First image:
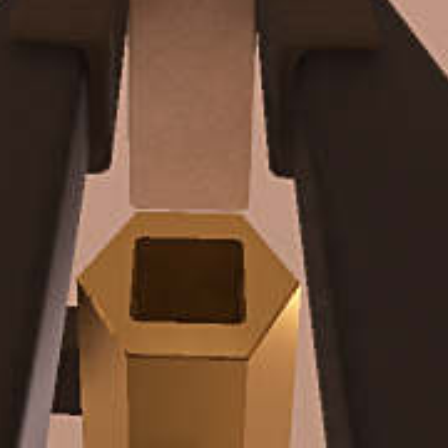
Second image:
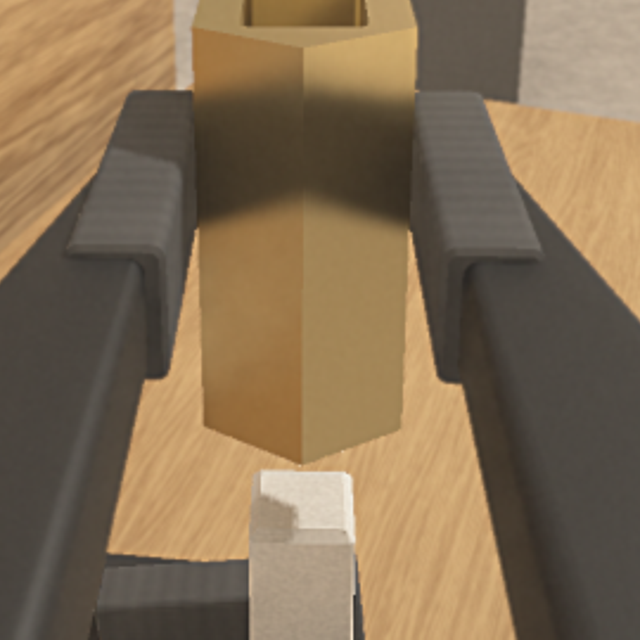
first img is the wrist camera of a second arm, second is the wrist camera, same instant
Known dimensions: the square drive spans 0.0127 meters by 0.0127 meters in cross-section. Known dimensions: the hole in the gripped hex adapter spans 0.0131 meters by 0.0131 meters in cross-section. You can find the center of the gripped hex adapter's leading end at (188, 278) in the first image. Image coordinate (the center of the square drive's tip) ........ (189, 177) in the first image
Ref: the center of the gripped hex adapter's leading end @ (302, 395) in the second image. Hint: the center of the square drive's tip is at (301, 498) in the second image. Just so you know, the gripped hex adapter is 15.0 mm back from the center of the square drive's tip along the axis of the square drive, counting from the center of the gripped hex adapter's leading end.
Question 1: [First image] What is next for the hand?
It's lined up and straight, so push it straight on.
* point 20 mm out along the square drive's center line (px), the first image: (187, 310)
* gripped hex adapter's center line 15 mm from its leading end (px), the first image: (187, 371)
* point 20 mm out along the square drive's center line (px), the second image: (302, 360)
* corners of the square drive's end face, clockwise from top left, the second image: (260, 469), (343, 471), (346, 530), (257, 528)
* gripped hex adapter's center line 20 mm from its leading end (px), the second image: (303, 246)
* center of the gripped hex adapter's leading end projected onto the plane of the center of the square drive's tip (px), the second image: (301, 498)
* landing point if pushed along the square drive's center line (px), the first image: (189, 177)
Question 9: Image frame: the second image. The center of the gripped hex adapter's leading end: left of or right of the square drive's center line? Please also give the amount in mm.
0.0 mm
